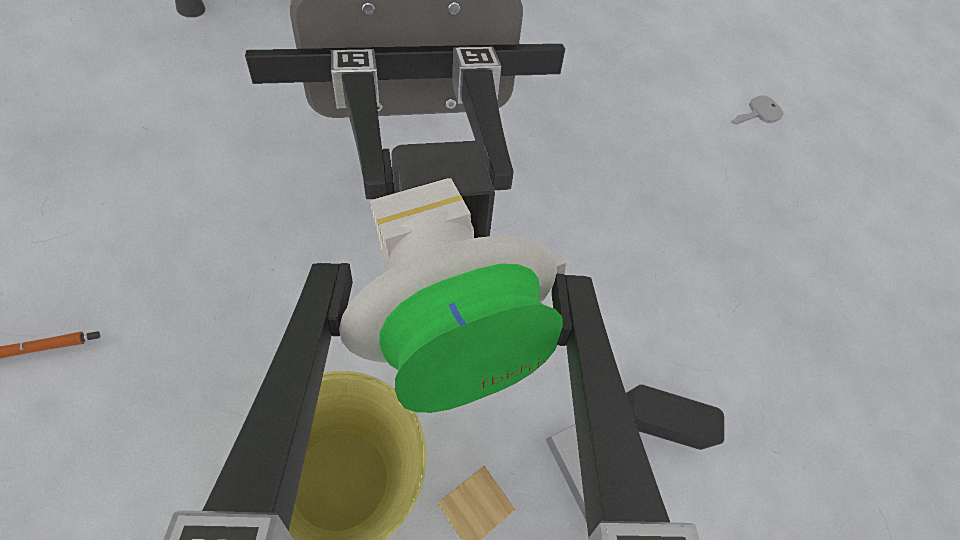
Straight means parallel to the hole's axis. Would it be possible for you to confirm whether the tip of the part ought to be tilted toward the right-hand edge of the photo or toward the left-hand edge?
It ought to be tilted toward the right-hand edge.

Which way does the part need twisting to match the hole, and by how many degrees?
Clockwise, 5.6°

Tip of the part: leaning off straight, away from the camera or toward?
Toward

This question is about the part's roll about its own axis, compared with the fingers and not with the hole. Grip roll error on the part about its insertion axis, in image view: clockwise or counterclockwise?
counterclockwise

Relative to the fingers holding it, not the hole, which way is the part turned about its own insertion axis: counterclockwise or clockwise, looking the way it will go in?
Counterclockwise

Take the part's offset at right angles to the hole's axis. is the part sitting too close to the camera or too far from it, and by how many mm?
too close to the camera, 10 mm

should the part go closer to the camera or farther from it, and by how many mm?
farther from the camera, 10 mm

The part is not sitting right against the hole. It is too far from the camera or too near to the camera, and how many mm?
Too near to the camera, by 10 mm.

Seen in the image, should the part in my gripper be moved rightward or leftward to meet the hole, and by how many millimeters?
Rightward, 9 mm

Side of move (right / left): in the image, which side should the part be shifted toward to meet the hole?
Right
